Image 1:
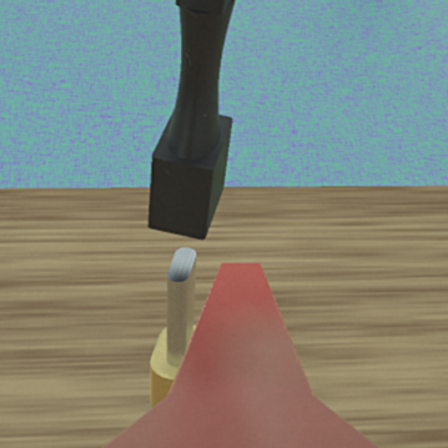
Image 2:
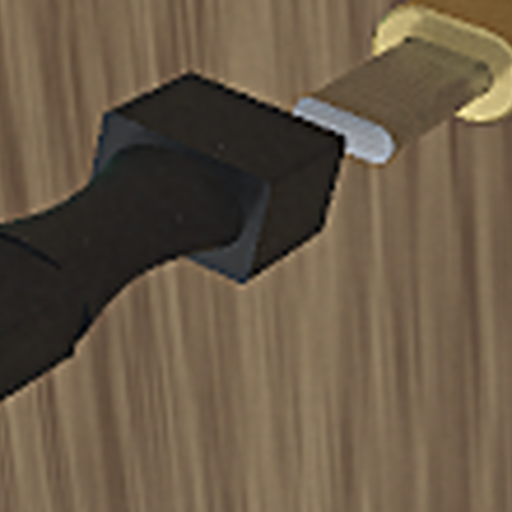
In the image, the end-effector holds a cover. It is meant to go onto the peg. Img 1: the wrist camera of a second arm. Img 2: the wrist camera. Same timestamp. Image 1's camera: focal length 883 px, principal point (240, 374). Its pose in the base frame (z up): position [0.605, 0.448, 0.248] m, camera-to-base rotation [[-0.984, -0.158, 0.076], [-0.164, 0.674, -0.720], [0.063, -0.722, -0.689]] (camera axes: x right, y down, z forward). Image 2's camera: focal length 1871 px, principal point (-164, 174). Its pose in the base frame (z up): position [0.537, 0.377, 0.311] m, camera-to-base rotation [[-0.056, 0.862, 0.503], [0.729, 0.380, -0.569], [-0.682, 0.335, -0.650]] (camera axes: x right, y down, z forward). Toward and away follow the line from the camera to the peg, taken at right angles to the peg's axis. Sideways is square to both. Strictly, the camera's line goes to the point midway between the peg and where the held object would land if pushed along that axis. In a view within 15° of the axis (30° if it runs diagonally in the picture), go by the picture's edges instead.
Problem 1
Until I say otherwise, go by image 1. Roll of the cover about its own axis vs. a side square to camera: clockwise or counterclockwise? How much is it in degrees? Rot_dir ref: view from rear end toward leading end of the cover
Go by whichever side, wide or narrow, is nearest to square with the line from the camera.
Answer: 9.8° clockwise
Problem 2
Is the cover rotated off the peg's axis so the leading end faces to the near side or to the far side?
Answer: Far side
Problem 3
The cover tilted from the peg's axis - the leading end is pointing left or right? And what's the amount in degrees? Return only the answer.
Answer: 3.4° left
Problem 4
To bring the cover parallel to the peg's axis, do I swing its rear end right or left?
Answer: Left
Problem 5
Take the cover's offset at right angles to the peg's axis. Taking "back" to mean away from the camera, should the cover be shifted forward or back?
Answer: forward
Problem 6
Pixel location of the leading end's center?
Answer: (186, 207)
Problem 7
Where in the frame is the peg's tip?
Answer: (181, 264)
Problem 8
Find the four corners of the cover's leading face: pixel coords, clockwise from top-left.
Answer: (170, 175), (224, 186), (204, 241), (146, 229)
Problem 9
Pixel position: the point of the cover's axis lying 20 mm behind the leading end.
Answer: (195, 123)
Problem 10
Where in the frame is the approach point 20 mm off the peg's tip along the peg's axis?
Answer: (183, 184)
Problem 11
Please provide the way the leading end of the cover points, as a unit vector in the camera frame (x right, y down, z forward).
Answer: [-0.12, 0.68, 0.72]
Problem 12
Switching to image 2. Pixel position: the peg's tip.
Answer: (342, 130)
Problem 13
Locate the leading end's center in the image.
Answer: (254, 150)
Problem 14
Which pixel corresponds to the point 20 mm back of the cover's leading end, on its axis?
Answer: (159, 205)
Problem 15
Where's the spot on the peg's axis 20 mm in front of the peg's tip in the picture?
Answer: (247, 190)
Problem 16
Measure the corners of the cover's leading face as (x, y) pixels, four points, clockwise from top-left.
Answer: (187, 68), (350, 136), (322, 235), (165, 164)
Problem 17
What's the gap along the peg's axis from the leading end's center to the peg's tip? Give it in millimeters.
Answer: 12 mm
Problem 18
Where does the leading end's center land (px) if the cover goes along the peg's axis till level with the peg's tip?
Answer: (309, 117)
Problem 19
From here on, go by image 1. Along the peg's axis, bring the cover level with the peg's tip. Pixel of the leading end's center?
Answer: (185, 253)
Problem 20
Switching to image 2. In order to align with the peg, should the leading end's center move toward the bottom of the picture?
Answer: Yes
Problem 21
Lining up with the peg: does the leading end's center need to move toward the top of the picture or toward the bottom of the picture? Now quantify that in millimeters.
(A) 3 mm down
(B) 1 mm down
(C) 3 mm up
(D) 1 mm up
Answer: A
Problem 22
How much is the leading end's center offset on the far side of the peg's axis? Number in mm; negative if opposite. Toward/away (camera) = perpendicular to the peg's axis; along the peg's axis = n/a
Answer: 3
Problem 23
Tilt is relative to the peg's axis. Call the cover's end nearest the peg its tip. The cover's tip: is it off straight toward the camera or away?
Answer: Away, by 4.4°.
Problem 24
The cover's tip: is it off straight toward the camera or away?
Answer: Away, by 4.4°.
